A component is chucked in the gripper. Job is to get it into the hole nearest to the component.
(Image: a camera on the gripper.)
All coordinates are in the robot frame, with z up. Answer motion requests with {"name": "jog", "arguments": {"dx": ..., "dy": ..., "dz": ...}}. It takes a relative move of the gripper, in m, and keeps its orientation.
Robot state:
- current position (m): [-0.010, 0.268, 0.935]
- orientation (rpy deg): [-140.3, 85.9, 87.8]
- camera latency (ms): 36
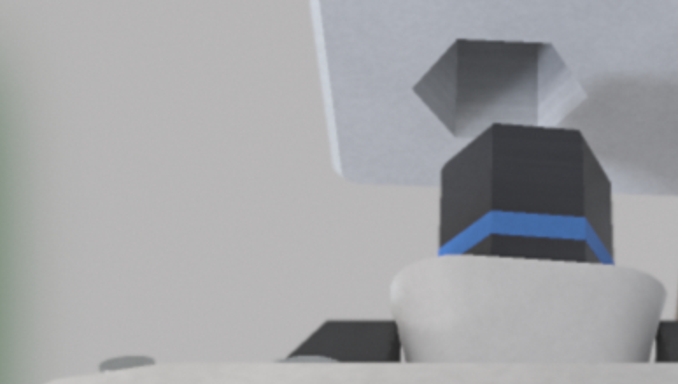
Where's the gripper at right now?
[-0.010, 0.268, 0.935]
